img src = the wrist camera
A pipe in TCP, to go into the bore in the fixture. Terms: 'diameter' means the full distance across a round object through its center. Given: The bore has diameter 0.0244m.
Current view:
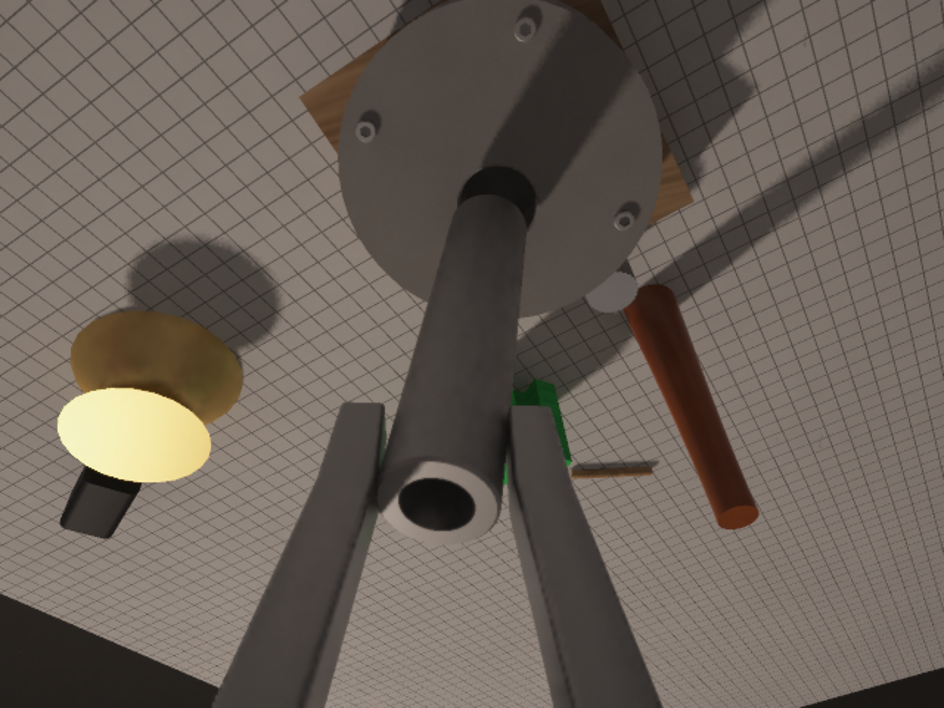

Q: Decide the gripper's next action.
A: Tilt the pipe's rear end 2 degrees to the right and 7 degrees toward the viewer, pivoting on its tip. Shift the pipe 2.2 mm to the right and 5.0 mm toward the viewer. Then slide it straight in.
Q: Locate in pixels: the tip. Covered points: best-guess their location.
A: [488, 230]
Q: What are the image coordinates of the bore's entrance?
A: [497, 205]
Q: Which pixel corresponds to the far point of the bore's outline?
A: [494, 241]
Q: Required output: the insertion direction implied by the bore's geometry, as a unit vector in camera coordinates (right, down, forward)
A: [0.06, -0.50, 0.87]
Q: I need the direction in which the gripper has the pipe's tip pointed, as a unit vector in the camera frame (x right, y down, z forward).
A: [0.10, -0.59, 0.80]
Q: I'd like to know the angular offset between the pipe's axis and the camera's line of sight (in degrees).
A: 27 degrees
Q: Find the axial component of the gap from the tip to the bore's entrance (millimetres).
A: 9.5 mm
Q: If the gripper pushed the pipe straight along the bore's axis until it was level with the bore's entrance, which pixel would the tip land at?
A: [489, 219]
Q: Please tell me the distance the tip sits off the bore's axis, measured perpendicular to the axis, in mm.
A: 5.5 mm
